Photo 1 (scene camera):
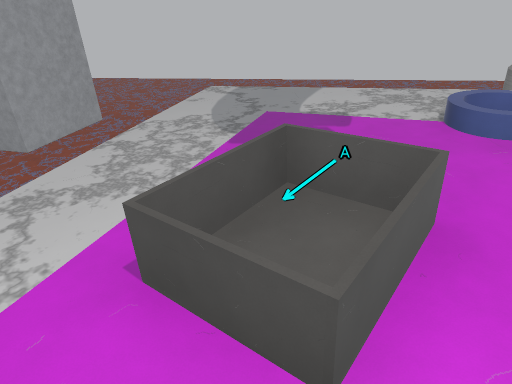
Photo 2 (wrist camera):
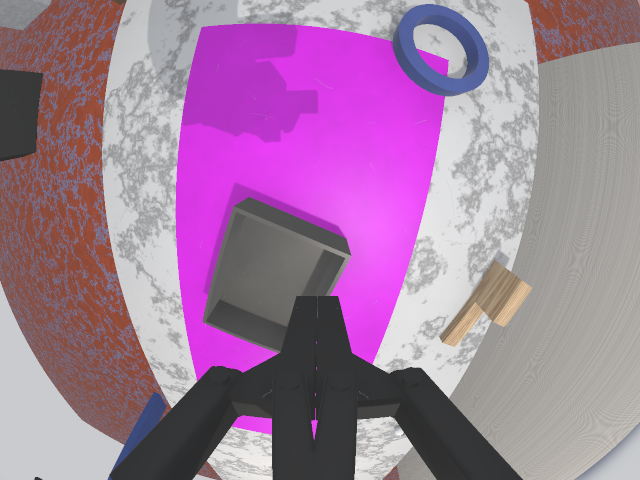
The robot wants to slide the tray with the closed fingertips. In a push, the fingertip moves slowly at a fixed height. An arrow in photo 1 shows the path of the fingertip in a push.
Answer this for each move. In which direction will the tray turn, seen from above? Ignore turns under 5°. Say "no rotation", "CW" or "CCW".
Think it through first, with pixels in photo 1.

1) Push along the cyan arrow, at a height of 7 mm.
Center of mass: (300, 225)
Path: (334, 161) to (284, 198)
Looking along the push, its line passes 35 mm right of the center of mass.
Pushing on the right turns it counterclockwise.
Answer: CCW
